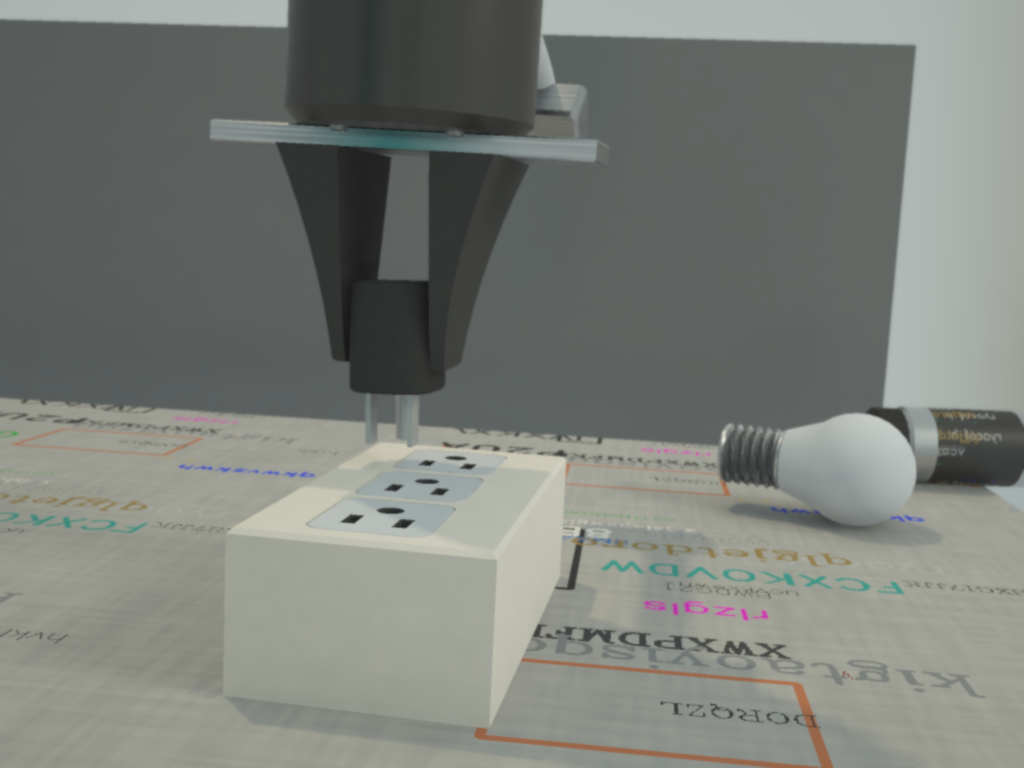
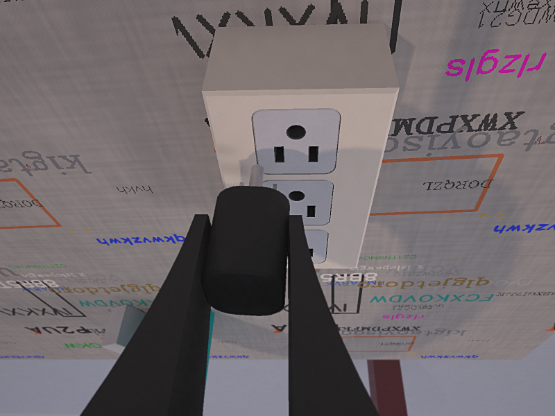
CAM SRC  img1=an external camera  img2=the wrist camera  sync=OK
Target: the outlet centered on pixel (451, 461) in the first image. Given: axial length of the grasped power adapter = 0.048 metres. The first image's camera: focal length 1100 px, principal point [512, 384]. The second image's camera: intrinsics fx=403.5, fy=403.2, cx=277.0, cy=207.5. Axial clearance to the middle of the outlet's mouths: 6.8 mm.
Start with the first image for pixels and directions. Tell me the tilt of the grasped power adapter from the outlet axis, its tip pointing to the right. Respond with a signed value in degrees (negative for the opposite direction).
1
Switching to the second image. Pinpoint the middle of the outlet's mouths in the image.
[296, 144]
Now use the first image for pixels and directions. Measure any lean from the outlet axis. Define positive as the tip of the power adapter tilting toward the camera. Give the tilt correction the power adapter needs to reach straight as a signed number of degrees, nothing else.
-2
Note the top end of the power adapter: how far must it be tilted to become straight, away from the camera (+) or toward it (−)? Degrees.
-2°
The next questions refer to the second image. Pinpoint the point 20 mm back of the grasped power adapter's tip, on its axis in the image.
[253, 221]
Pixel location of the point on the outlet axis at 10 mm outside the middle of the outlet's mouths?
[296, 164]
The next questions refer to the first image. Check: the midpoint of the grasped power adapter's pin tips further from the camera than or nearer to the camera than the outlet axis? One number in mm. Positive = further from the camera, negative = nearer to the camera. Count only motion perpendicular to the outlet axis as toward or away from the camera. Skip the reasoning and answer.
-7.2
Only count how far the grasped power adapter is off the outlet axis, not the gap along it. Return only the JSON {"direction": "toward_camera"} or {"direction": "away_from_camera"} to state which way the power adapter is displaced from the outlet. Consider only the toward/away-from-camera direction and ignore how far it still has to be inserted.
{"direction": "toward_camera"}
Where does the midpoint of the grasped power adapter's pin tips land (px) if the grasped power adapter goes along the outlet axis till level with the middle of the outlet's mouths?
[396, 464]
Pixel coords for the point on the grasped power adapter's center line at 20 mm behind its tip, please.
[398, 375]
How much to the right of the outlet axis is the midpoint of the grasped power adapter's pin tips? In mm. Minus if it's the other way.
-16.6
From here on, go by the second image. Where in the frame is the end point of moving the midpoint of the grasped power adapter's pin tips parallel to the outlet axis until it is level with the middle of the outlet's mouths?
[259, 165]
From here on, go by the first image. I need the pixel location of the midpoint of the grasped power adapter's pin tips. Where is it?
[397, 442]
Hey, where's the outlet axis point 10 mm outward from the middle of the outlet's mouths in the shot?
[452, 429]
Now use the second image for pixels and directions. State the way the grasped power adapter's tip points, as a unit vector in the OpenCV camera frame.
[0.06, -0.79, 0.61]
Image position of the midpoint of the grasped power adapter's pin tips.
[258, 178]
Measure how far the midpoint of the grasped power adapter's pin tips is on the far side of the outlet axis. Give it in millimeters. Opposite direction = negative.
12.1
